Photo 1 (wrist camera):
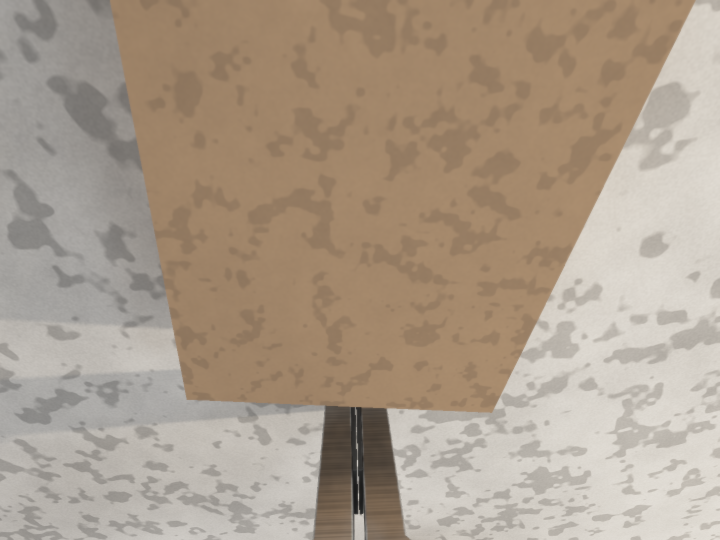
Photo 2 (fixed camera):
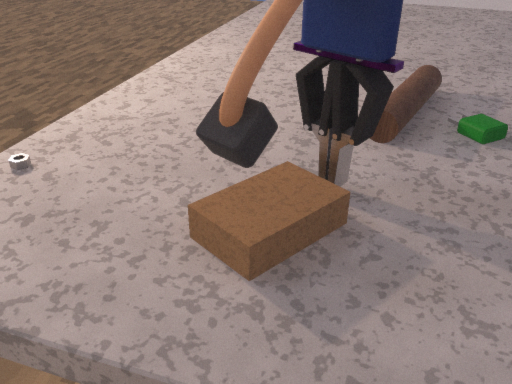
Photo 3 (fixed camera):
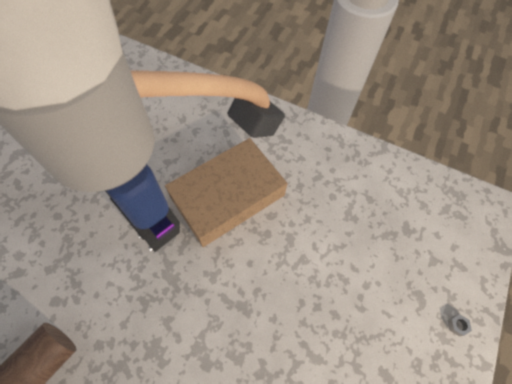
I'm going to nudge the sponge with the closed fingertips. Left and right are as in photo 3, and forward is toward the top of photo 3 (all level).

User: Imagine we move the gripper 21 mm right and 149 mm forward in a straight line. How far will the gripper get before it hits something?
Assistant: About 25 mm
